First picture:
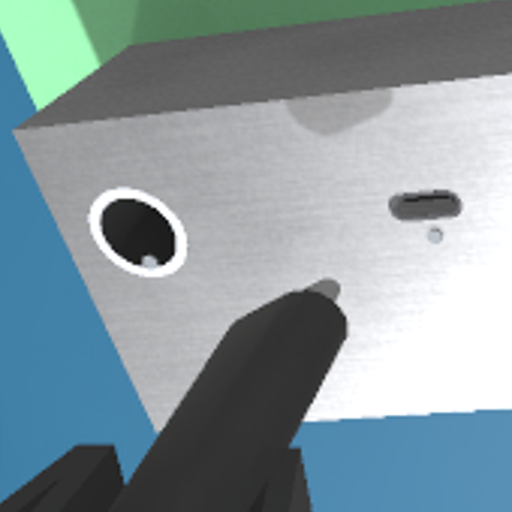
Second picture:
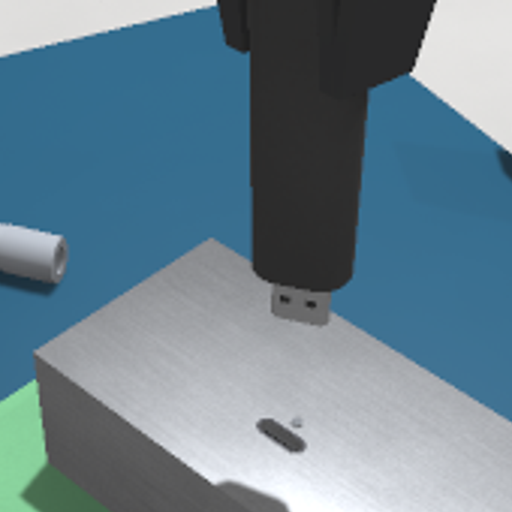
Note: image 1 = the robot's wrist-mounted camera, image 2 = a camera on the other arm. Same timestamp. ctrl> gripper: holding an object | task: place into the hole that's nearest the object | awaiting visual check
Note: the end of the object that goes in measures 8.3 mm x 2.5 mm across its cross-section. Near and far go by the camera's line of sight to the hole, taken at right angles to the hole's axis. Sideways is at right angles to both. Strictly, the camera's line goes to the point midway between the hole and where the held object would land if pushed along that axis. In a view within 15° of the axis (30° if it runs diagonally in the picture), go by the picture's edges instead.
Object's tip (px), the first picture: (308, 298)
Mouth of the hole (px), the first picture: (425, 205)
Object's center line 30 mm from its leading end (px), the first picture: (211, 463)
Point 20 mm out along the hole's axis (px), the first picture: (361, 288)
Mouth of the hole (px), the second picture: (281, 435)
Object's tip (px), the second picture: (300, 317)
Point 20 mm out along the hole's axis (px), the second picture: (298, 342)
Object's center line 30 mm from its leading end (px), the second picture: (308, 92)
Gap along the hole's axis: 0.0276 m
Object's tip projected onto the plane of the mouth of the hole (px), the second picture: (276, 452)
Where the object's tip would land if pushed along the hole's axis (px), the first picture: (403, 182)

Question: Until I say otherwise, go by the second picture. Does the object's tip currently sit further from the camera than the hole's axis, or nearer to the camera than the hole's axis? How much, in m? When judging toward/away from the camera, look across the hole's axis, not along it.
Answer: Nearer, 0.0039 m

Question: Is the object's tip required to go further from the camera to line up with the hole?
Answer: Yes

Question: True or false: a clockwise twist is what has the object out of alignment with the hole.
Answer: False

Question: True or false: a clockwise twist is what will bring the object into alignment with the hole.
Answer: True

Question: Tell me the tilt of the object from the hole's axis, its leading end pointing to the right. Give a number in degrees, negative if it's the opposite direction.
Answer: +7

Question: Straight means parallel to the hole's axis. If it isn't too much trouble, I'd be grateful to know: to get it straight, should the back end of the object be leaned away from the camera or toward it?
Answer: Toward

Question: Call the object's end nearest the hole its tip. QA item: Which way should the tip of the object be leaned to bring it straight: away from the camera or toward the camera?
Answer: The tip should be leaned 4° away from the camera.
